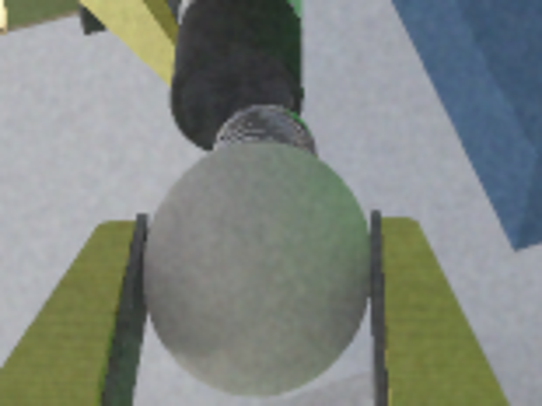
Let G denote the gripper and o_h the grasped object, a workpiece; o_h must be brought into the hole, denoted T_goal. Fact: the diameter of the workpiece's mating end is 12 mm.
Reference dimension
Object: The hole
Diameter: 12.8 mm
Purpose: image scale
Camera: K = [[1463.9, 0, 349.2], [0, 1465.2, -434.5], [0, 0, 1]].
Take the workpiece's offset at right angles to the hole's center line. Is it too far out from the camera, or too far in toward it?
Too far out from the camera, 1 mm.
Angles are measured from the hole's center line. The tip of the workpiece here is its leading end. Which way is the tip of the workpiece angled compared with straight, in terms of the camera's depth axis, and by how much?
Away from the camera, 16°
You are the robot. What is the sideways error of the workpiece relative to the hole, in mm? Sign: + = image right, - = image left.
+3 mm
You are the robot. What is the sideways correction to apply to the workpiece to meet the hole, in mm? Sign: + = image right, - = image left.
-3 mm
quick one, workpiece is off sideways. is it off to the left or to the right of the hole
to the right
